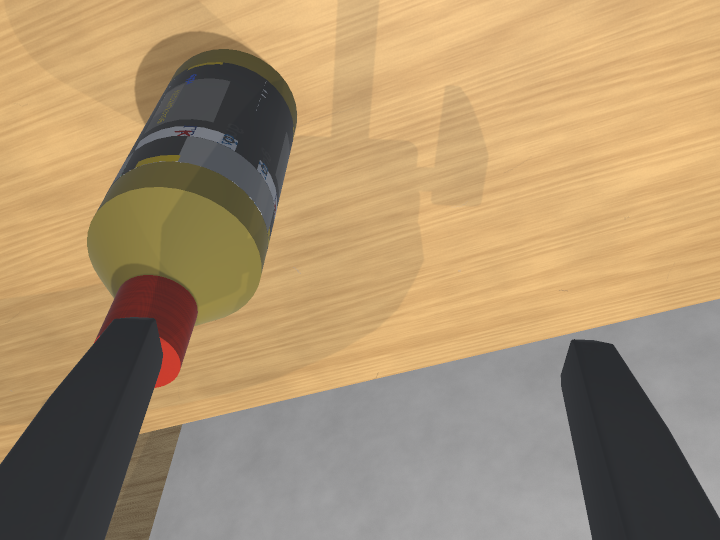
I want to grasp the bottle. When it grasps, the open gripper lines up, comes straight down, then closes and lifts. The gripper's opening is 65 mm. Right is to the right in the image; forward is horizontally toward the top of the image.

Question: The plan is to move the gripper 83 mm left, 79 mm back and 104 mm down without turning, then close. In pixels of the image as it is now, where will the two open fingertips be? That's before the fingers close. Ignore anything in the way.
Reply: (38, 278) and (226, 288)

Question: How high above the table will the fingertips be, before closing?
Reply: 139 mm

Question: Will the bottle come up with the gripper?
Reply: Yes
